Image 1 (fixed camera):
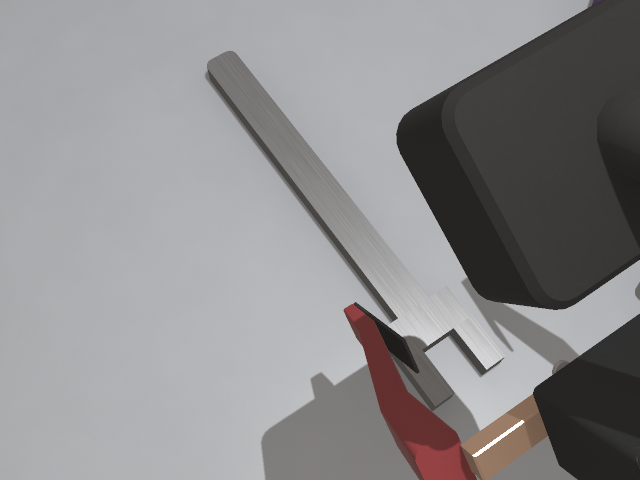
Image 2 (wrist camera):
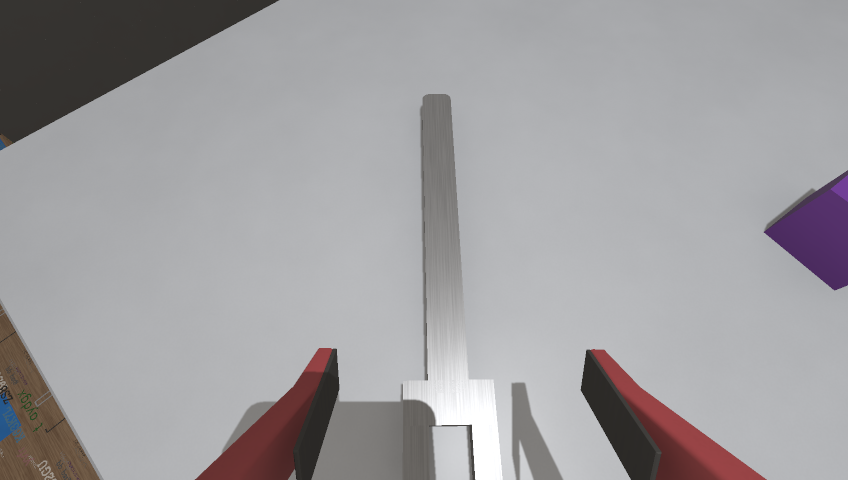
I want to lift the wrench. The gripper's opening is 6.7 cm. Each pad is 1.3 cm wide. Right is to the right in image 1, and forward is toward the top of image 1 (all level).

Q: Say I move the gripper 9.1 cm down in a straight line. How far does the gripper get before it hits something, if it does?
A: About 6.3 cm
